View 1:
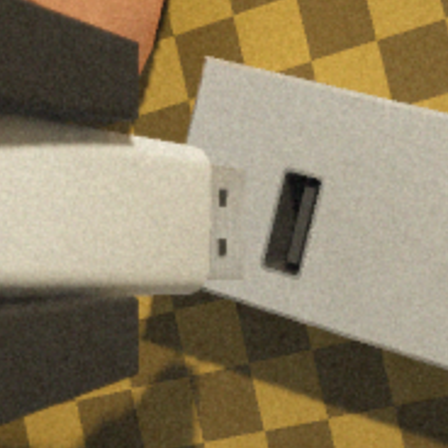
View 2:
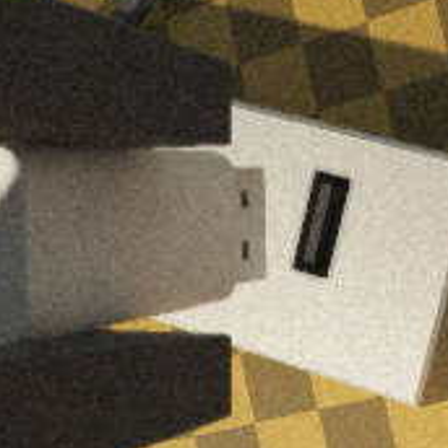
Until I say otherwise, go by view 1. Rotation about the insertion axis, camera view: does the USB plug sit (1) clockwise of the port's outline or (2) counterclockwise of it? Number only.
2

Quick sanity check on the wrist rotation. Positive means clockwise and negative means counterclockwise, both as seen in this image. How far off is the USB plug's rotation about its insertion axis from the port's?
-15°

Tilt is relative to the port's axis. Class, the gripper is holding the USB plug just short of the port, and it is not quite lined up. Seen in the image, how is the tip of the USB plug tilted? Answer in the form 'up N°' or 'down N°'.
down 3°

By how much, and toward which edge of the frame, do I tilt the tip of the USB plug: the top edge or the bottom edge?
3° toward the top edge

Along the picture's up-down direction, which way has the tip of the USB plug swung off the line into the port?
Downward

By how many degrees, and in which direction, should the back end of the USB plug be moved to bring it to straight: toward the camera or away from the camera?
3°, toward the camera

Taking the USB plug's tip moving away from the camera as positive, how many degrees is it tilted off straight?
-3°
